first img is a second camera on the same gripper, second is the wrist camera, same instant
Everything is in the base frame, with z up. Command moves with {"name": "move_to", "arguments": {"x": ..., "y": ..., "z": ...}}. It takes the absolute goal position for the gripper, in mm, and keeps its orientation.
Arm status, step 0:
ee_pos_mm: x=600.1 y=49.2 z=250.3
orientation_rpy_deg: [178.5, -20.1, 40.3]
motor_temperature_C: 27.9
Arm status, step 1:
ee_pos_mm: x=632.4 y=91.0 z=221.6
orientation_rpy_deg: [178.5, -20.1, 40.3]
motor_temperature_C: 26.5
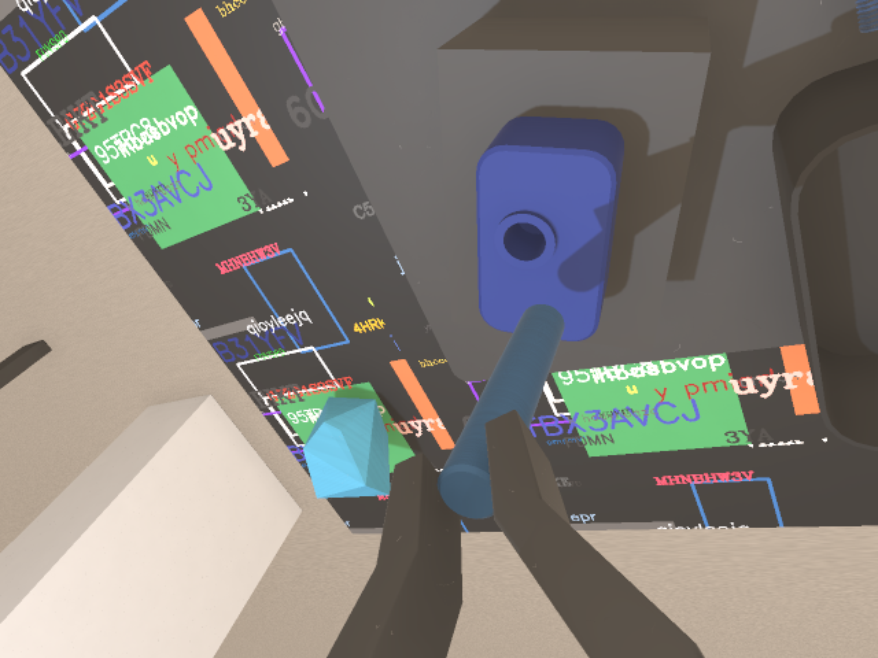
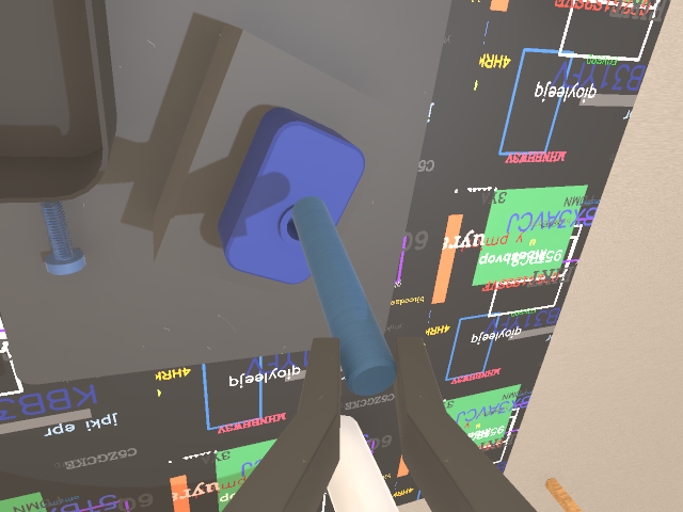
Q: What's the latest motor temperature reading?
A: 26.5 C

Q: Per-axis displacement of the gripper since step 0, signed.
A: x=32.3 y=41.8 z=-28.7

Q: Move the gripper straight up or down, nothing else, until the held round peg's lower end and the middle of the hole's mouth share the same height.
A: {"name": "move_to", "arguments": {"x": 632.4, "y": 91.0, "z": 193.1}}

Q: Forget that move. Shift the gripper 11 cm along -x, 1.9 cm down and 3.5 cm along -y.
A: {"name": "move_to", "arguments": {"x": 522.4, "y": 56.0, "z": 202.6}}
